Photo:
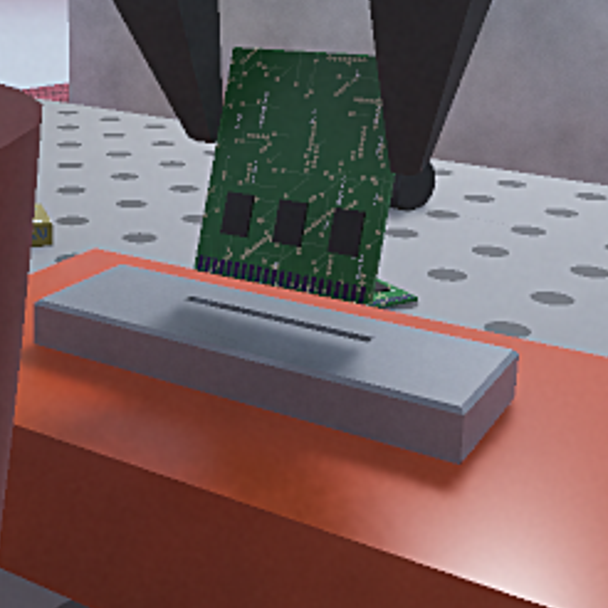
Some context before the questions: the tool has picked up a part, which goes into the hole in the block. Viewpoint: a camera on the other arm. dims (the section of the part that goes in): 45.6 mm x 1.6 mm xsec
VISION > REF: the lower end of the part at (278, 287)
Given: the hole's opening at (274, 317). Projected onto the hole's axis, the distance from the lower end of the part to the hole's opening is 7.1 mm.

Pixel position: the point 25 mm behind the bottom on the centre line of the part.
(297, 180)

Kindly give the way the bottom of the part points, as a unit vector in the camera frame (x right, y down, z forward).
[-0.18, 0.98, -0.02]

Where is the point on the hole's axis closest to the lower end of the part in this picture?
(275, 288)

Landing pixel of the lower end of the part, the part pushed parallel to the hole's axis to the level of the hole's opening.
(277, 316)

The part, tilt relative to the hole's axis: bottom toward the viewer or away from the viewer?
toward

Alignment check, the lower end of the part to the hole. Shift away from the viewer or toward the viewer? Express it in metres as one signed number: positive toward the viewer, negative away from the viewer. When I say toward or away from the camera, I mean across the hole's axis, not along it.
0.0011

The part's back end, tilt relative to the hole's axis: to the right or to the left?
right

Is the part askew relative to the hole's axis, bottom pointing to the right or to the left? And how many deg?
8 degrees left
